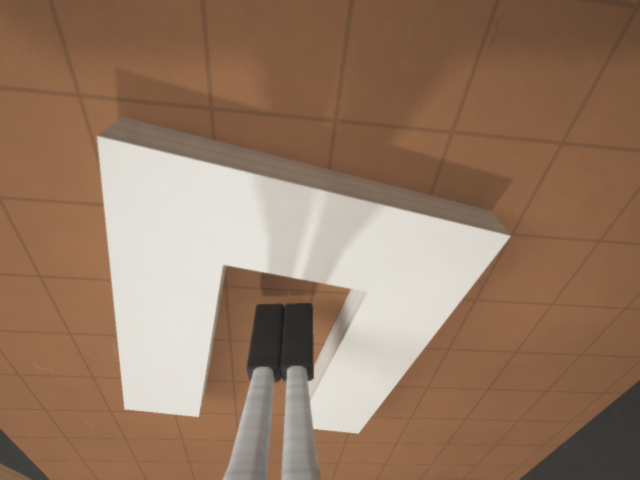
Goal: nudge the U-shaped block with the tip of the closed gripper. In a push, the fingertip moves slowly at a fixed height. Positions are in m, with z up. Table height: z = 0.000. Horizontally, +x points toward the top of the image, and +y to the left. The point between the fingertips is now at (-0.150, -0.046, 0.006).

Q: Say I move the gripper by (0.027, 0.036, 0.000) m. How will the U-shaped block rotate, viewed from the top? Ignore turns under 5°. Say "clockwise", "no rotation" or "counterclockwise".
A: no rotation
